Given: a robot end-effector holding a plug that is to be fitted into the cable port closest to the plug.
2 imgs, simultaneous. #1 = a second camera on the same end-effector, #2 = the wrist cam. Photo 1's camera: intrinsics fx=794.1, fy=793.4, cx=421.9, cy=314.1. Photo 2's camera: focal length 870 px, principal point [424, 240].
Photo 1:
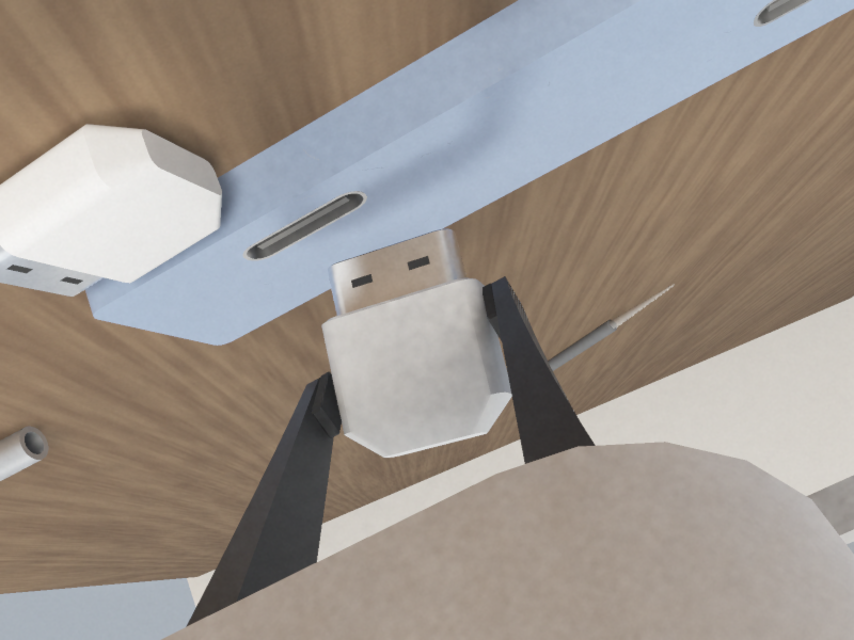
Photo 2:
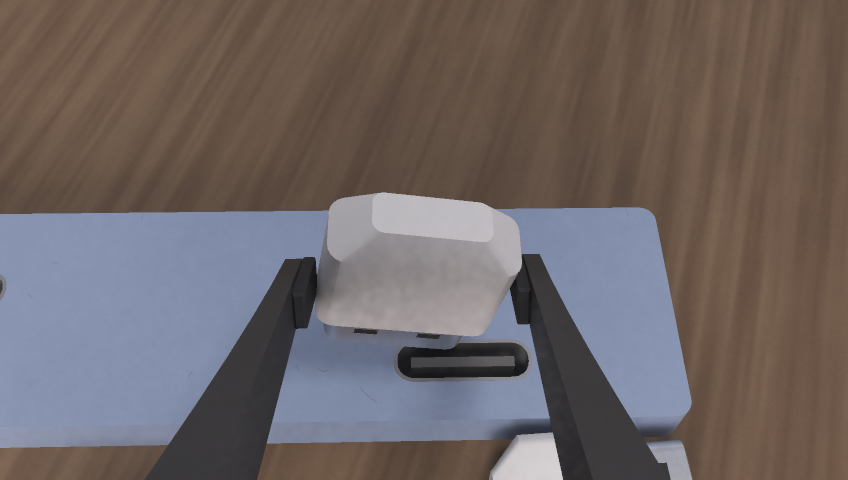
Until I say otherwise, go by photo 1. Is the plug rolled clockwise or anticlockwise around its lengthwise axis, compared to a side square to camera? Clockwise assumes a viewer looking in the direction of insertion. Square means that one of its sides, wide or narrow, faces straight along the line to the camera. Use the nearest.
anticlockwise
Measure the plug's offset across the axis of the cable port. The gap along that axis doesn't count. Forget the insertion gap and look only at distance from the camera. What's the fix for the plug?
Move it away from the camera.
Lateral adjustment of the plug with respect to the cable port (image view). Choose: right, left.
Left
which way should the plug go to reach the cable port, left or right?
left
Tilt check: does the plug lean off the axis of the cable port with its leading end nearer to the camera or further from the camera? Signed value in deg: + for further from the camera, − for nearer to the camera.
-3
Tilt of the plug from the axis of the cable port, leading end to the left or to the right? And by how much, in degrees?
right, 10°
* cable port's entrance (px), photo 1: [304, 226]
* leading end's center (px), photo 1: [390, 251]
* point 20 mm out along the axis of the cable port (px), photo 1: [338, 309]
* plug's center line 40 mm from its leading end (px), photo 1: [435, 443]
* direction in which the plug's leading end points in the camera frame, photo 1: [-0.23, -0.95, 0.22]
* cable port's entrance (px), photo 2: [463, 360]
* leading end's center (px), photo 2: [392, 328]
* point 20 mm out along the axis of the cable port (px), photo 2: [468, 317]
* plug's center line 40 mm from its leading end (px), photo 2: [432, 218]
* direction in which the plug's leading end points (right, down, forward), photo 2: [-0.19, 0.53, 0.82]
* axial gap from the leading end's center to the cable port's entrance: 13.7 mm
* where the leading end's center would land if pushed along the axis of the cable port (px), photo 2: [393, 357]
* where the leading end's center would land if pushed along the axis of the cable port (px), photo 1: [365, 194]
